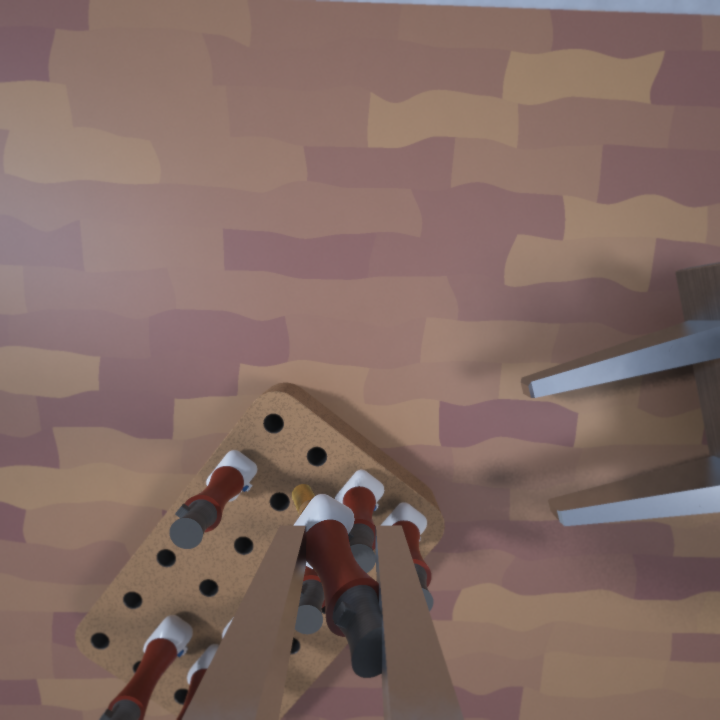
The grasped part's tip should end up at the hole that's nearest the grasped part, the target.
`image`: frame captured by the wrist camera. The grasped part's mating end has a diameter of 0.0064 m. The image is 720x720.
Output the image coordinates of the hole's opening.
(316, 456)
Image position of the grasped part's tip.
(301, 493)
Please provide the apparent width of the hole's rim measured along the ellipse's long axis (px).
19
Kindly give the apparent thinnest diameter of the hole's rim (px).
18
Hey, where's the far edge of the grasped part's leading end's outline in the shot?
(299, 503)
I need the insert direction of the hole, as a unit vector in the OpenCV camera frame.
[0.00, -0.12, 0.99]
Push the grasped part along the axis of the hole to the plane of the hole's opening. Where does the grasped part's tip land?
(312, 459)
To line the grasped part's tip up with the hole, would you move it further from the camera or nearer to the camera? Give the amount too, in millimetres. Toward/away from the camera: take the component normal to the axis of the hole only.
2 mm nearer
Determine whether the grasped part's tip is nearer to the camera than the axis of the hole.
no
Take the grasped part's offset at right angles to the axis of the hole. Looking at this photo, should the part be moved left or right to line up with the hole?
It should be moved right.
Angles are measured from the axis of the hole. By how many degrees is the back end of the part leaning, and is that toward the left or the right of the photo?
20.9°, toward the right.
